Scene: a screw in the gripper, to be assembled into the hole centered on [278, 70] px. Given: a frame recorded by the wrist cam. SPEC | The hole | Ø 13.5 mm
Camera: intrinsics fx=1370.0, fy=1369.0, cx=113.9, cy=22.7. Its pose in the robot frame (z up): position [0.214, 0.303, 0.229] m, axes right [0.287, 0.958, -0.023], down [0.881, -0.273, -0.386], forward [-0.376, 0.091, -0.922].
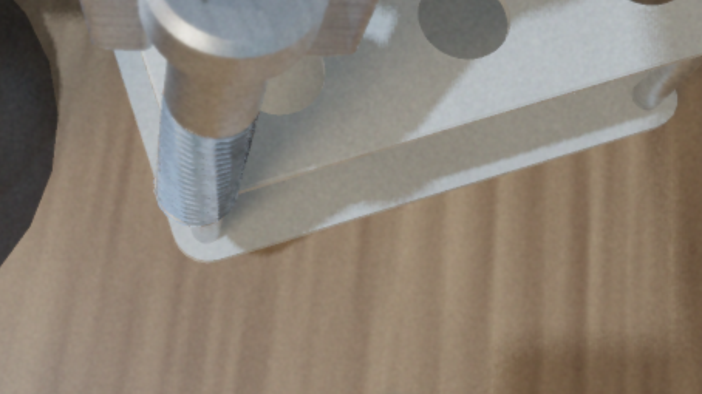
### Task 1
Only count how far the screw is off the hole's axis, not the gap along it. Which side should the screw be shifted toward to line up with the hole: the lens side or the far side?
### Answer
the far side
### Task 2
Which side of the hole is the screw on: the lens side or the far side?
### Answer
the lens side
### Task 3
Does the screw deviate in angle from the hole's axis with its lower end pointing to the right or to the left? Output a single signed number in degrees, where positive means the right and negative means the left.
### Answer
-1
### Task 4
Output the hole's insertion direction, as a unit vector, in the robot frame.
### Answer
[0.00, 0.00, -1.00]
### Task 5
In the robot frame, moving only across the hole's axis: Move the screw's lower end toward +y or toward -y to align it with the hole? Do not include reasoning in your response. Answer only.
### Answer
+y
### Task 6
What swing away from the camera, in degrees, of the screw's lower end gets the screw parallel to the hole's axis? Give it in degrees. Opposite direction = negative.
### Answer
3
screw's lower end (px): (195, 187)
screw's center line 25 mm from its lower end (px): (207, 122)
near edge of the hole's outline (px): (270, 113)
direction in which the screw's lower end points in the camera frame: [-0.01, 0.43, 0.90]
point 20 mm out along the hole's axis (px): (291, 16)
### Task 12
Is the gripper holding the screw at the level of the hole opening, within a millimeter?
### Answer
yes
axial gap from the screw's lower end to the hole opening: 0.5 mm
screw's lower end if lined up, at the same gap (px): (278, 69)
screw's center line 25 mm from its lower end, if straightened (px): (201, 131)
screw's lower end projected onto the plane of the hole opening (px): (195, 188)
